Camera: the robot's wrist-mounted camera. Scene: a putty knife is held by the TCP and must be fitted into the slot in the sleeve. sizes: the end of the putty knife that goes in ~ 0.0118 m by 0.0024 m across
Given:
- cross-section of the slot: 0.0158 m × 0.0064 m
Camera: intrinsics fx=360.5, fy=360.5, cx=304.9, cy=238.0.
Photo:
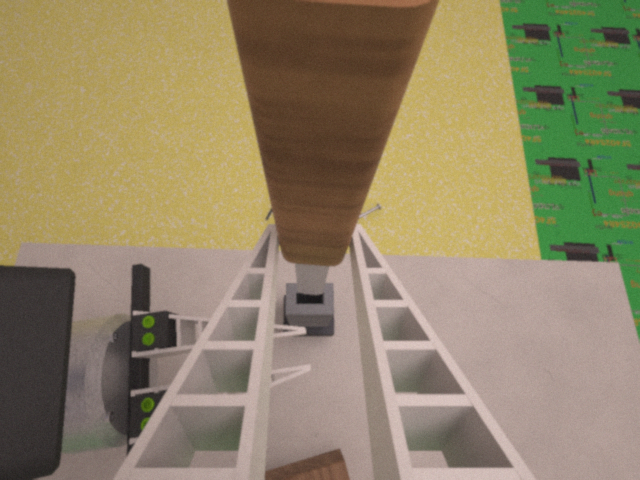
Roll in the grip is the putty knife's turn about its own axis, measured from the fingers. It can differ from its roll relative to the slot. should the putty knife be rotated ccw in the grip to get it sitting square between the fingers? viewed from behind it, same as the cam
yes

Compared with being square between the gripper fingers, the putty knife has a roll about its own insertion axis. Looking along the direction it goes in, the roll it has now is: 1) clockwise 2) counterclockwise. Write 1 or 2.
1

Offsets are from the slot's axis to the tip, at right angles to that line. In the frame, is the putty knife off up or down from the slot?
down

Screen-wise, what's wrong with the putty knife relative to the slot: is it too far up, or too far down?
It's too far down on the screen.

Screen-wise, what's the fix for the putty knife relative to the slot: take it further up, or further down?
Take it further up on the screen.

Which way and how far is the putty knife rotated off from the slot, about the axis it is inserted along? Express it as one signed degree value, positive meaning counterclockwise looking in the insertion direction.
-5°

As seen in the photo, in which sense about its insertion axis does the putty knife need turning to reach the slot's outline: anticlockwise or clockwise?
anticlockwise
